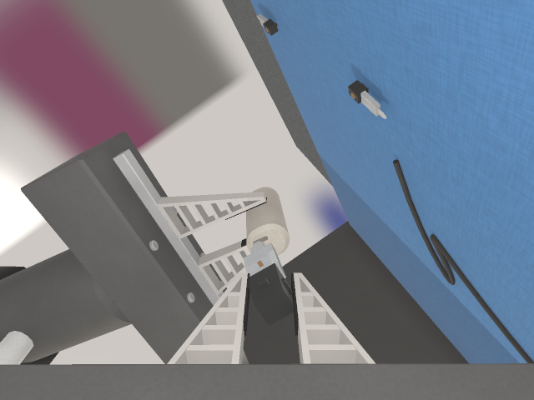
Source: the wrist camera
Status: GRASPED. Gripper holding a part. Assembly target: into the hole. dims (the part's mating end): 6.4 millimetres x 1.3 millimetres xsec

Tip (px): (256, 243)
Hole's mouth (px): (260, 240)
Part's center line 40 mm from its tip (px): (272, 298)
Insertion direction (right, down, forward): [-0.06, -0.38, 0.92]
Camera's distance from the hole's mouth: 15.2 cm
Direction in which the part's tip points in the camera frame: [-0.16, -0.34, 0.93]
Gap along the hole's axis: 0 mm
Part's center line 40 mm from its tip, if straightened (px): (260, 303)
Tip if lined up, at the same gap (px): (260, 241)
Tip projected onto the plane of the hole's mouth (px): (256, 242)

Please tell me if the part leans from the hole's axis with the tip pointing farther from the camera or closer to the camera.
Farther

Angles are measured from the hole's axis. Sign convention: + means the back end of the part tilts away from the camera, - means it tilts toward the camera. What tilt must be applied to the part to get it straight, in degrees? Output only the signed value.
+2

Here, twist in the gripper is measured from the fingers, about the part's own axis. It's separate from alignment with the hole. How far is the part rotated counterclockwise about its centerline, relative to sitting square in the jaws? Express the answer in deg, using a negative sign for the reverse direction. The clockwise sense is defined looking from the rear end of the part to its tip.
28

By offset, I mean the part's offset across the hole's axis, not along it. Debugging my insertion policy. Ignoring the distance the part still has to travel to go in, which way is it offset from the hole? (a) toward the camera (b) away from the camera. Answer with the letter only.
b

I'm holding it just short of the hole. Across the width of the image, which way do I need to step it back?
To the right.

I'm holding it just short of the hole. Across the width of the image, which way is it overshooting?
To the left.

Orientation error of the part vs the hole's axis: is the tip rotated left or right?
Left

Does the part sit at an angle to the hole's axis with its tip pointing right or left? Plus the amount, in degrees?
Left, 6 deg
